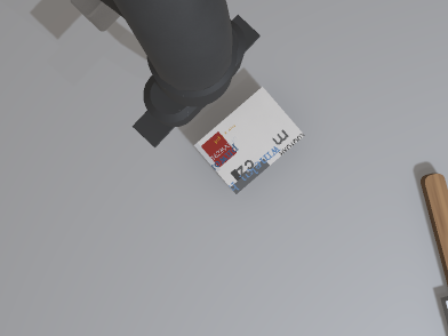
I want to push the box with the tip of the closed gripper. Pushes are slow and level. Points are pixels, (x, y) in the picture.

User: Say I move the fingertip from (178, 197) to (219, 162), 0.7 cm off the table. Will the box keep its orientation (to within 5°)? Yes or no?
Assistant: Yes
